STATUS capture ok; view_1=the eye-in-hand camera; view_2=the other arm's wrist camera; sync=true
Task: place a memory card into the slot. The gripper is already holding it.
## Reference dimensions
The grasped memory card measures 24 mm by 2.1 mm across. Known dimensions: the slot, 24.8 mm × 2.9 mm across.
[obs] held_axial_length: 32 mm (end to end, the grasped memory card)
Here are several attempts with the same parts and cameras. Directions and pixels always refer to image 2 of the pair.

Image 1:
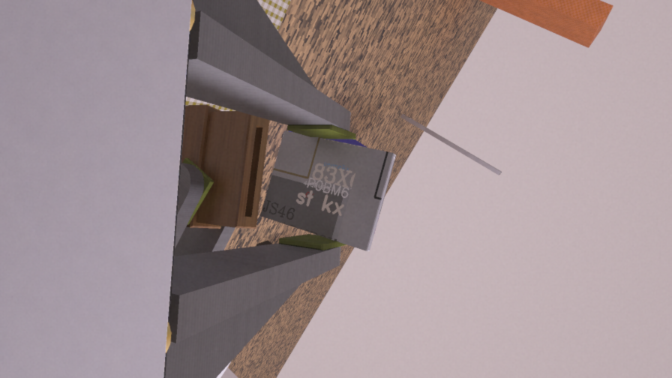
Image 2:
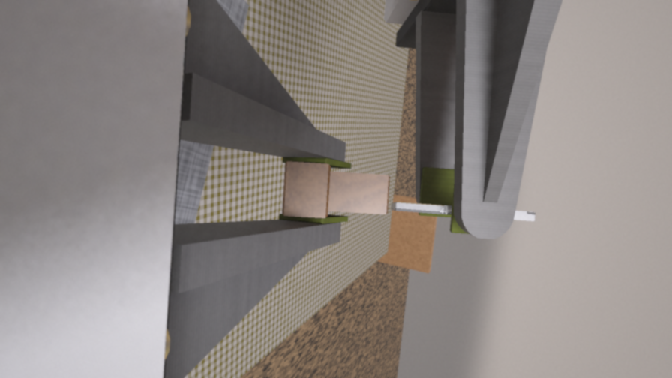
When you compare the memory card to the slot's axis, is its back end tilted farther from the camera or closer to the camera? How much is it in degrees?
9° closer

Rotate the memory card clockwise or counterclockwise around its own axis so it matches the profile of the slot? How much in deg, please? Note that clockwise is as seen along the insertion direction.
2° counterclockwise

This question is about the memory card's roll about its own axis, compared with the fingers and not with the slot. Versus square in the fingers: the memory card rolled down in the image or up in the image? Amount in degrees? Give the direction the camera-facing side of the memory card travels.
7° up

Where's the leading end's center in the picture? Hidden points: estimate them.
(393, 206)

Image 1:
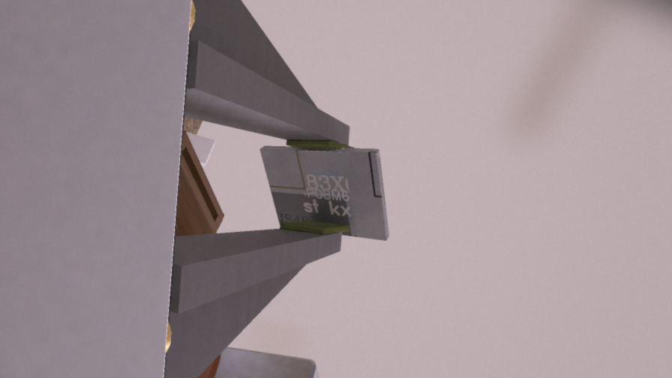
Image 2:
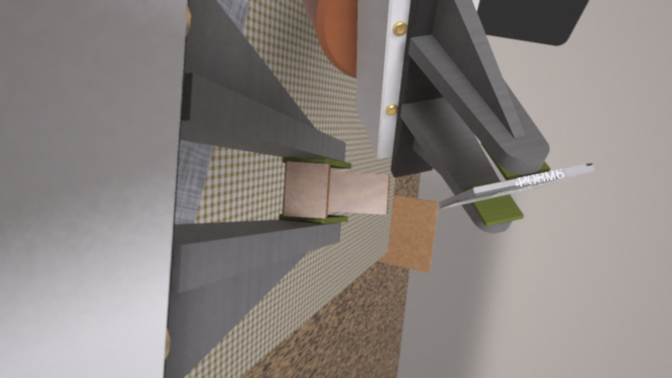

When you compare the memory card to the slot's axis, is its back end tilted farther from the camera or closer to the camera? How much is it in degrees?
4° farther

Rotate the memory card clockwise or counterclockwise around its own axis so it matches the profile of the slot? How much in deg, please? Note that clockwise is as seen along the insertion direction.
10° counterclockwise

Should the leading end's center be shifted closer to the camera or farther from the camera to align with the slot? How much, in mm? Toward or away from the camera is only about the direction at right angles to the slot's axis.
2 mm farther

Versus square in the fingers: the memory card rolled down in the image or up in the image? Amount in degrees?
30° down

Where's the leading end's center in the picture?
(454, 199)

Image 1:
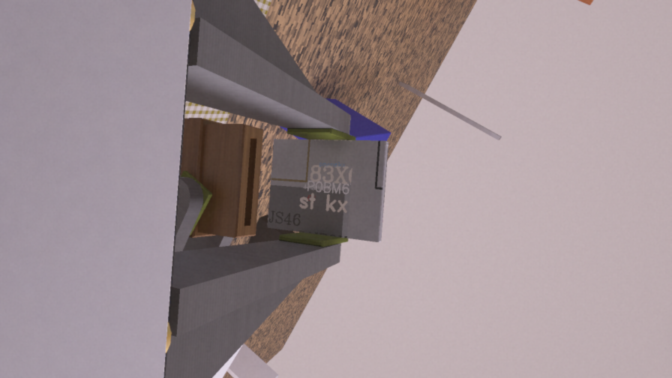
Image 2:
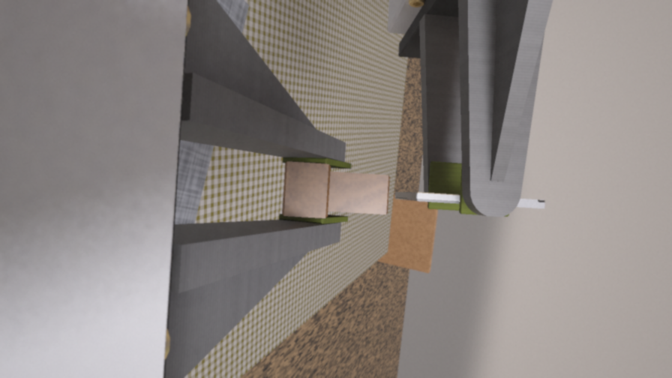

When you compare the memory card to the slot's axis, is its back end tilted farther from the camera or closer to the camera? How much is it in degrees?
0°

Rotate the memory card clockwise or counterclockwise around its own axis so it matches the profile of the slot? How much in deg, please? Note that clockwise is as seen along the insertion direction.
0°

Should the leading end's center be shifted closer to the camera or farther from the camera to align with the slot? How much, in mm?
0 mm

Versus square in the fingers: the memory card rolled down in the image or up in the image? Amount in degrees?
0°

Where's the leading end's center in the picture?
(404, 195)

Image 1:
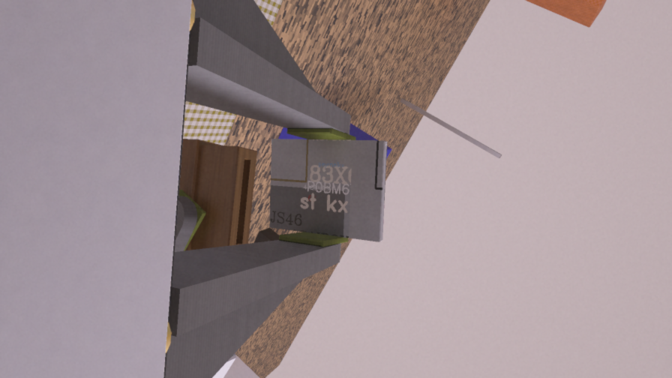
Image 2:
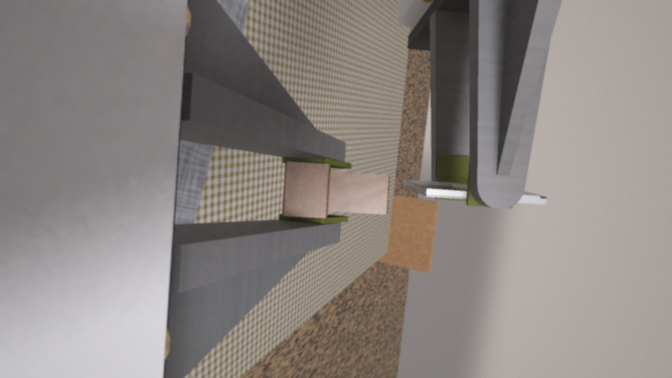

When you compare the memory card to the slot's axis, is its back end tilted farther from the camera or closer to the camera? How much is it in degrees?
0°

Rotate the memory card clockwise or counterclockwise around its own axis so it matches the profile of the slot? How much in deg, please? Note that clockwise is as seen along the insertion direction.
7° clockwise

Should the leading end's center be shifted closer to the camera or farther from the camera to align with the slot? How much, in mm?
6 mm closer

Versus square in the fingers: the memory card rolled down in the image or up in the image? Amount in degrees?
5° down

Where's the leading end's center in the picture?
(414, 187)
